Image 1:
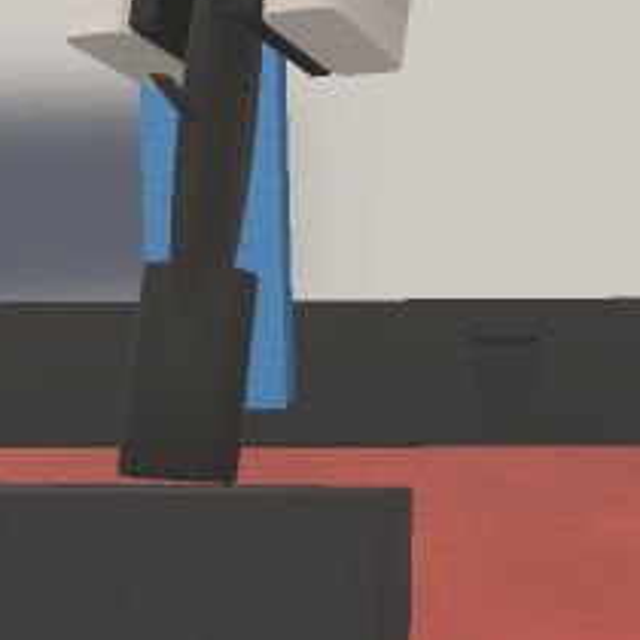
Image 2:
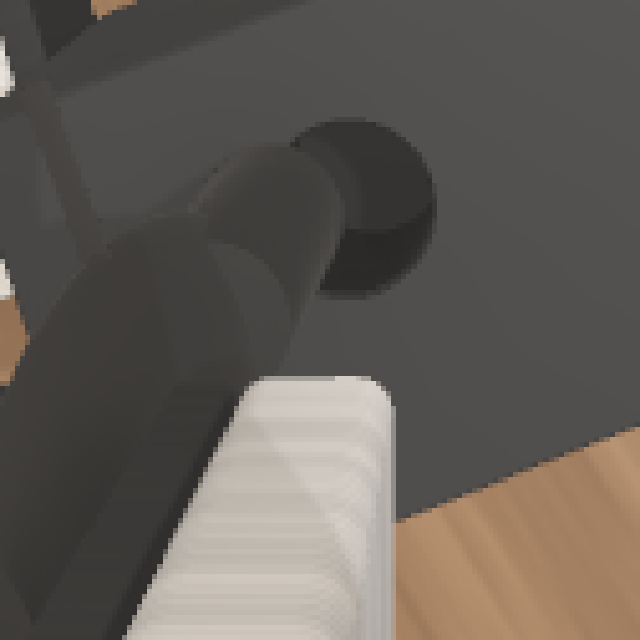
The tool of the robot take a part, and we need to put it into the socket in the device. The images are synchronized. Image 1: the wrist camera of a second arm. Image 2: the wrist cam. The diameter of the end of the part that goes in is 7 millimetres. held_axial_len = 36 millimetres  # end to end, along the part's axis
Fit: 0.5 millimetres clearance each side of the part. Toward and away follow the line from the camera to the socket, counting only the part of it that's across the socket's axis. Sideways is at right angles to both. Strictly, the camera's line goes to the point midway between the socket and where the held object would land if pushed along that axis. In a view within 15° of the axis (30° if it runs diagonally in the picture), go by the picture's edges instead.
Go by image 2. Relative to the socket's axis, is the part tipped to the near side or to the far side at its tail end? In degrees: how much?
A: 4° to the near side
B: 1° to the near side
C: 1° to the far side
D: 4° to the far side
D
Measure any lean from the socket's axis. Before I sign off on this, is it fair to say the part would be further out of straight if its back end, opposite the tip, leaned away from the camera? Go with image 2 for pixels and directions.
Yes
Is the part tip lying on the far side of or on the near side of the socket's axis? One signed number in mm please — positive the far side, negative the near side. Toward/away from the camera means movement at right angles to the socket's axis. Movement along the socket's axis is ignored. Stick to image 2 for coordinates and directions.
2
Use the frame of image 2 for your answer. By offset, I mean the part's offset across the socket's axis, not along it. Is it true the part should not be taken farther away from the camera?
Yes
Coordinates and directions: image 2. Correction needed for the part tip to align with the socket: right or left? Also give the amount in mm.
Right, 3 mm
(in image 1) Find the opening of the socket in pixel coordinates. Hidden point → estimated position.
(125,485)
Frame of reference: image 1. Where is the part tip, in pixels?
(177,480)
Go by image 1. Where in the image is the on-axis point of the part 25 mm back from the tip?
(224,81)
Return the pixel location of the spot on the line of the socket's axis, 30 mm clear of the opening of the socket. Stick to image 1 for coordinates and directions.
(157,14)
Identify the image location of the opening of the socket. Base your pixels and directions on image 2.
(348,209)
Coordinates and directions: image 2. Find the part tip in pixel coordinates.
(272,216)
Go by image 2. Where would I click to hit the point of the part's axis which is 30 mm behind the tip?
(72,552)
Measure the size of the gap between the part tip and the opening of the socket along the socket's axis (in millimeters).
0 mm
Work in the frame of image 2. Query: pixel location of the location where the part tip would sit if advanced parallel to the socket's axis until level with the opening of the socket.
(273,213)
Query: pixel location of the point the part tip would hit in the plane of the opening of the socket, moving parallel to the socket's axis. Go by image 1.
(176,486)
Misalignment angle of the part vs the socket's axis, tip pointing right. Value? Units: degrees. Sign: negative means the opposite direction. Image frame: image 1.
-3
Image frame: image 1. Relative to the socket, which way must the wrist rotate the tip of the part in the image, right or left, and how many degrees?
Right, 3 degrees
